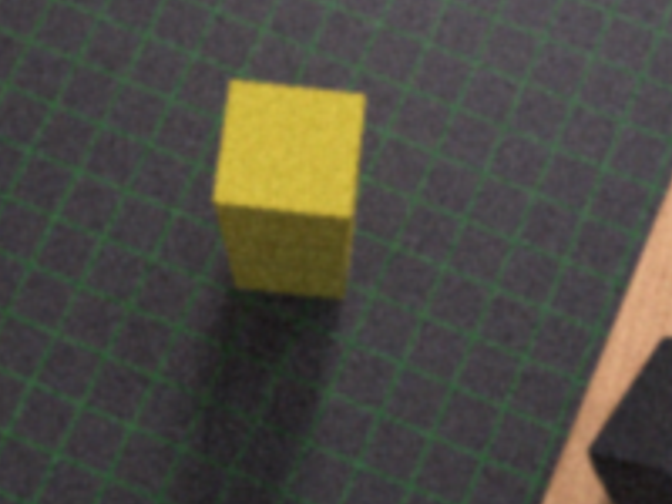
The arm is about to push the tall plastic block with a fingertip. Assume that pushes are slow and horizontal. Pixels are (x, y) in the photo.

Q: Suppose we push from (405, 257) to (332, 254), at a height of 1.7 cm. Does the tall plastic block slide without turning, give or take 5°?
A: No
